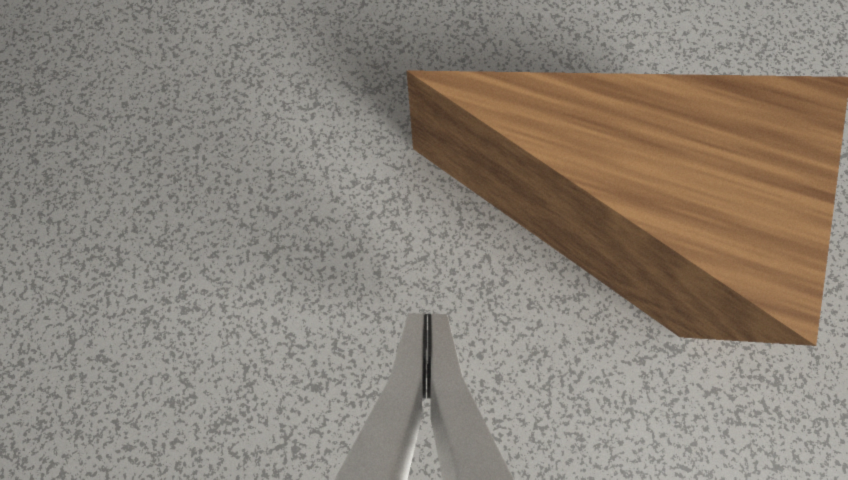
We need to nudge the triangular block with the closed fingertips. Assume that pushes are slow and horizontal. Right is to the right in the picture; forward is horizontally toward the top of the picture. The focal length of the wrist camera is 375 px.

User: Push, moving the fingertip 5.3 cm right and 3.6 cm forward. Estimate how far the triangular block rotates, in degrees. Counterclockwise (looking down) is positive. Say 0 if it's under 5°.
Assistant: 0

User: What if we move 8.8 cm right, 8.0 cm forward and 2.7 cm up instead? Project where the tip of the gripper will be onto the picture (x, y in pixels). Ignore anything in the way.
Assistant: (776, 9)

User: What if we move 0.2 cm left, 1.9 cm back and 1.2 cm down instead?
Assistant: (420, 396)
